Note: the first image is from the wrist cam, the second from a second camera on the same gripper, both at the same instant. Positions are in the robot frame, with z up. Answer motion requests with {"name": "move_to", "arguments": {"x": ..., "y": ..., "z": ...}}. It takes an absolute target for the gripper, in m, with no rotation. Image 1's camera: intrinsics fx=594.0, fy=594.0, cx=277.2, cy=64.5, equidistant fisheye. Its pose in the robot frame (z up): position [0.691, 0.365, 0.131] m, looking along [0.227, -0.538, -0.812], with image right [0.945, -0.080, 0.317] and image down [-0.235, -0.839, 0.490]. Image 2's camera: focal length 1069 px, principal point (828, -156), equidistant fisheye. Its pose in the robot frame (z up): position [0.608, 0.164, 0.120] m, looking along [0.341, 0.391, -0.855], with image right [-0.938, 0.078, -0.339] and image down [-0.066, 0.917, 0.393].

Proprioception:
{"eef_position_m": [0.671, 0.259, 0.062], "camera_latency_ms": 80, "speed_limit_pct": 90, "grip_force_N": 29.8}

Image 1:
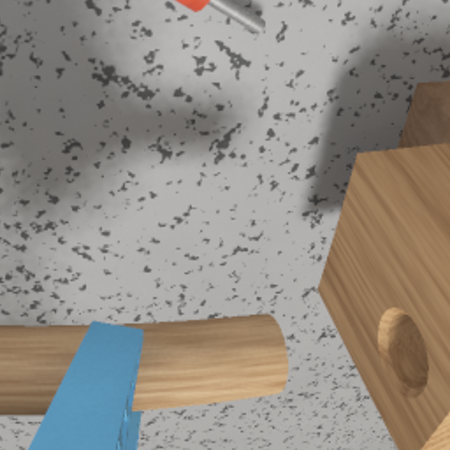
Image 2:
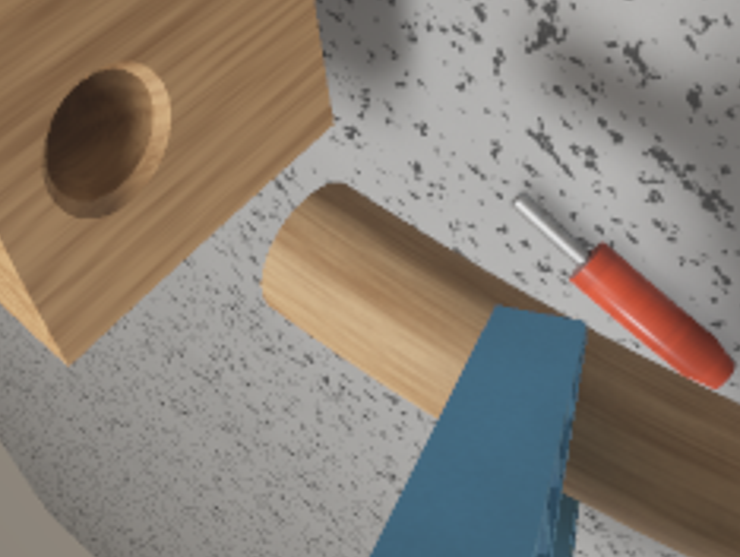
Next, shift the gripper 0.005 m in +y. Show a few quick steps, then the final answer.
Now at [0.671, 0.259, 0.062]
Move by [0.000, 0.005, 0.000]
x: 0.671 + 0.000 = 0.671
y: 0.259 + 0.005 = 0.264
z: 0.062 + 0.000 = 0.062
So: {"name": "move_to", "arguments": {"x": 0.671, "y": 0.264, "z": 0.062}}
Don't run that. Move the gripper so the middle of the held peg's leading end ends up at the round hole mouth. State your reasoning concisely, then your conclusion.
Now at [0.671, 0.259, 0.062]
Move by [0.030, -0.011, 0.006]
x: 0.671 + 0.030 = 0.701
y: 0.259 - 0.011 = 0.248
z: 0.062 + 0.006 = 0.068
So: {"name": "move_to", "arguments": {"x": 0.701, "y": 0.248, "z": 0.068}}
